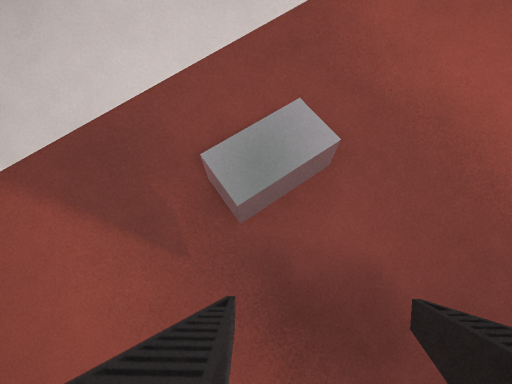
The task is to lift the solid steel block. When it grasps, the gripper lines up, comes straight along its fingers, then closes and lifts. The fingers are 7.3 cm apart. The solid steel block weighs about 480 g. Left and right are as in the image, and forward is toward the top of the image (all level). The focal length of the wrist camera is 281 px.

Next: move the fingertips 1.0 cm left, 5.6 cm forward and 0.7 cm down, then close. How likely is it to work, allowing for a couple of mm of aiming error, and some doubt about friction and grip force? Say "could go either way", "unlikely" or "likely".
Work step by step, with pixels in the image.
Open fingertips: [219, 194] and [359, 196]
Their height above the table: 1.6 cm
Way in: a finger hits the solid steel block at [218, 182].
Answer: unlikely
